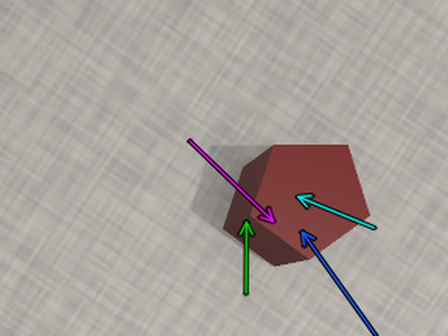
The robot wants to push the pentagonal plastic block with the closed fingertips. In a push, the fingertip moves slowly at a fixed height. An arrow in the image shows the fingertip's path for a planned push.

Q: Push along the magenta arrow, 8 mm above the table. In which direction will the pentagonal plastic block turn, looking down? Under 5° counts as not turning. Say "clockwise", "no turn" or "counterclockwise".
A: counterclockwise
